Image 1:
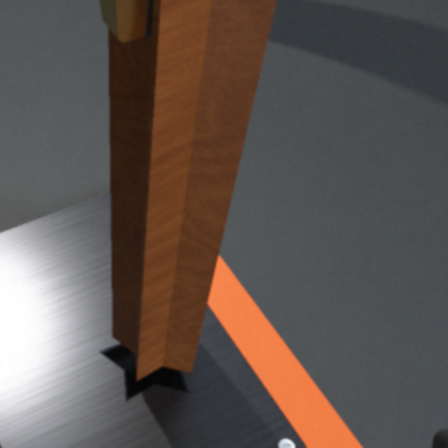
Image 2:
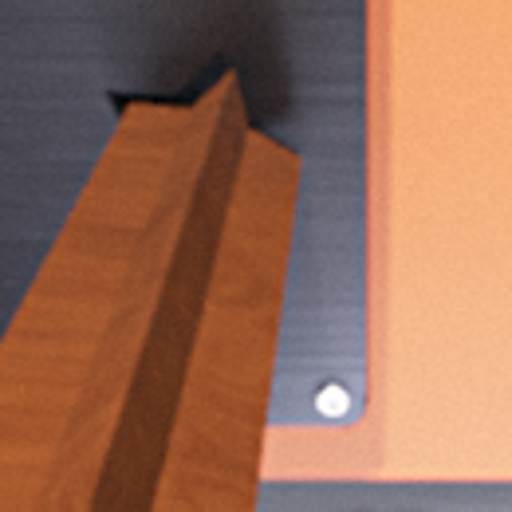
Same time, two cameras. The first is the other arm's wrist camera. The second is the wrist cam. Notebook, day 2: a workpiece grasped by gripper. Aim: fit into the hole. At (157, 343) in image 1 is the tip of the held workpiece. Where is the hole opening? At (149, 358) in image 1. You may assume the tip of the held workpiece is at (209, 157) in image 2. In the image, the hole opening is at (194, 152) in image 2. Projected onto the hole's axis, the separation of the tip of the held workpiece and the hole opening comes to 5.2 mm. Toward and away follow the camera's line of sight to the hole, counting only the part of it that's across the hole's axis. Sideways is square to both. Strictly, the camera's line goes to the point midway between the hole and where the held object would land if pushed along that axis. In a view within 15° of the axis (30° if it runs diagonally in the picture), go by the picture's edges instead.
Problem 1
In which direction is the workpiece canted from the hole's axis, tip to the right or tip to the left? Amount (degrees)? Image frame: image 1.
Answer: 0°
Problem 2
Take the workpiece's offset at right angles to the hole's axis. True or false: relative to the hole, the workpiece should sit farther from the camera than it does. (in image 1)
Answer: False
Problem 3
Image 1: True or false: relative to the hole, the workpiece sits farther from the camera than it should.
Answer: True
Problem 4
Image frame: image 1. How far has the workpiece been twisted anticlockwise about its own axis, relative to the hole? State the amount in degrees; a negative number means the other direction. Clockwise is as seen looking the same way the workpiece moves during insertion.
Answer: 0
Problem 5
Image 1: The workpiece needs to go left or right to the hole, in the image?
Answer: Left
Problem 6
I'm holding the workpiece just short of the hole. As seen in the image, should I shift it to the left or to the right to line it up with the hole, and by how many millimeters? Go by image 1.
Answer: To the left, 1.7 mm
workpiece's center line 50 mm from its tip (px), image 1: (170, 228)
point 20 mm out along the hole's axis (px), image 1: (153, 322)
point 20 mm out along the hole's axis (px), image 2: (178, 200)
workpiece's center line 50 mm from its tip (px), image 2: (163, 302)
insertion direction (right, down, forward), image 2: [0.00, -0.54, 0.84]
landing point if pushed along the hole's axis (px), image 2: (213, 146)
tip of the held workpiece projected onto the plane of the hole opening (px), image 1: (156, 352)
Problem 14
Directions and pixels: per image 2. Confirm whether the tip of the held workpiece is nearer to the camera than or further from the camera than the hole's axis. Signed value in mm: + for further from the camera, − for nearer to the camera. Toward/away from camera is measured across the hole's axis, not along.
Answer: -1.8
